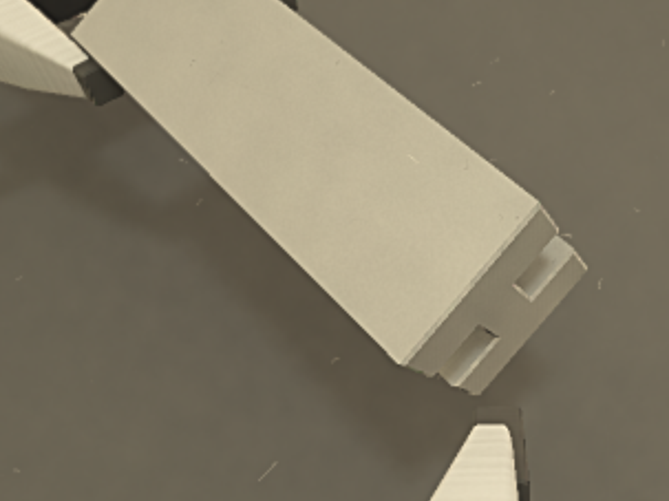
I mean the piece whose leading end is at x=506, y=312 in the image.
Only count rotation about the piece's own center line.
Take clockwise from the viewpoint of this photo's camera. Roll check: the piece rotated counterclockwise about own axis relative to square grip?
yes
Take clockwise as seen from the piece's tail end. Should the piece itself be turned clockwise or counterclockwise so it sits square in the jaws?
counterclockwise
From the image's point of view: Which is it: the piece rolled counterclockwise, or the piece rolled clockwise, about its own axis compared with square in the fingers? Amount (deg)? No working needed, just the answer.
30 degrees counterclockwise
